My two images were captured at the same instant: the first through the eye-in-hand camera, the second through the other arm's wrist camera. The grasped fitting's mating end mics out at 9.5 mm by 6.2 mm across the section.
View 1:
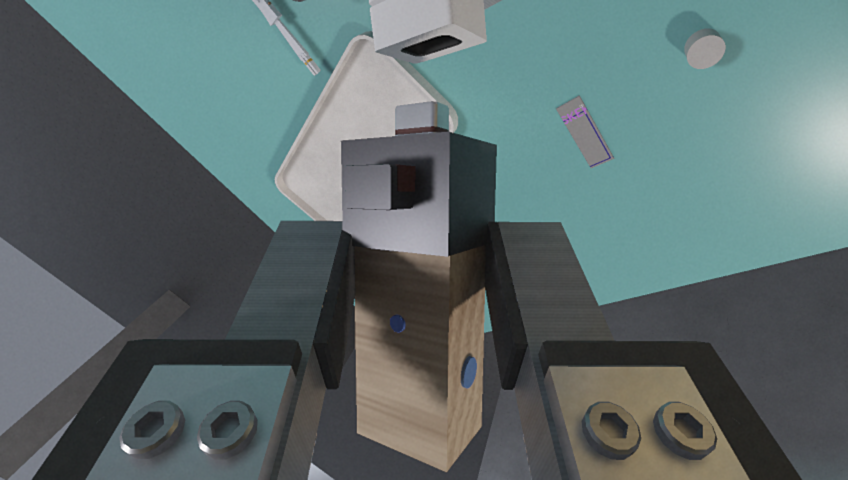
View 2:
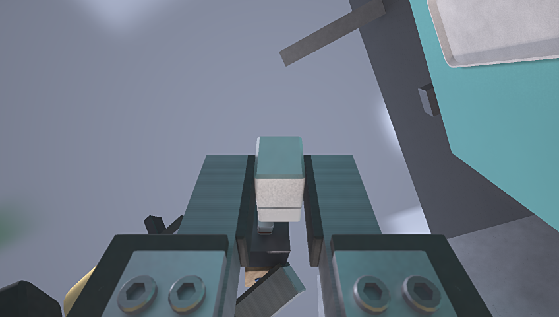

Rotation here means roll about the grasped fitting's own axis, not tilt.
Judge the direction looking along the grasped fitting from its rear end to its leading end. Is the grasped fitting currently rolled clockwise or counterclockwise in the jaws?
Counterclockwise

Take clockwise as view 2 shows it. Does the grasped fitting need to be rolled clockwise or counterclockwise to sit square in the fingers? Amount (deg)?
Counterclockwise, 32 degrees
